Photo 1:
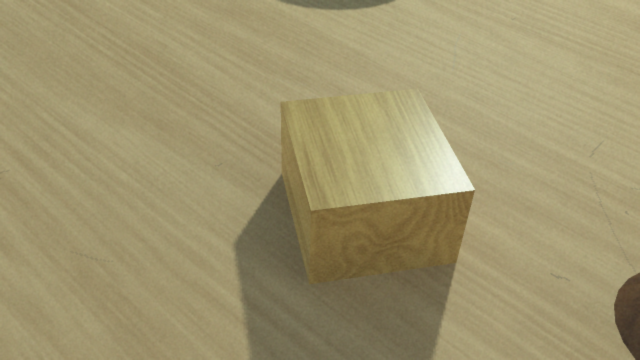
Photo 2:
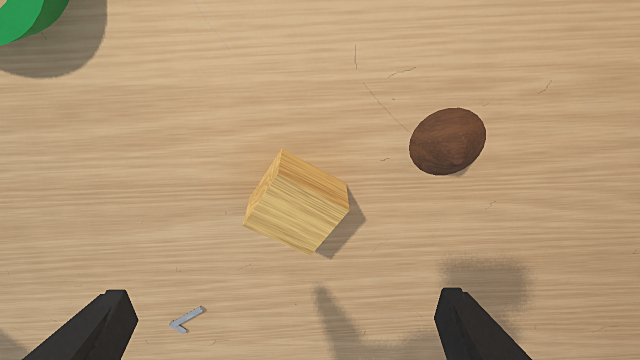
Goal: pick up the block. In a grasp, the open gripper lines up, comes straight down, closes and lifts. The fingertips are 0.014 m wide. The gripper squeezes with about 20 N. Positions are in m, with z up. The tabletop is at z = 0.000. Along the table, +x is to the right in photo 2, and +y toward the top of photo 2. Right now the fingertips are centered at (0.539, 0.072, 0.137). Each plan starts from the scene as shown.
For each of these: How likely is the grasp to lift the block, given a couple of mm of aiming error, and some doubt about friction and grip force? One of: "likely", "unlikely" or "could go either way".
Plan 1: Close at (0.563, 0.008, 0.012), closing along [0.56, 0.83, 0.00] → likely
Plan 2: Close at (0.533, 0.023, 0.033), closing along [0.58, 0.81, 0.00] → could go either way
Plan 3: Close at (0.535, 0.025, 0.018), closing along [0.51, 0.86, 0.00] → likely
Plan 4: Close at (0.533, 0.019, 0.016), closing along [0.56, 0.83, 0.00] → likely
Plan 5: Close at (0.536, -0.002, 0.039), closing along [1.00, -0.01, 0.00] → unlikely
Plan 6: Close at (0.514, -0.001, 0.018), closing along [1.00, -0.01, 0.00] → unlikely
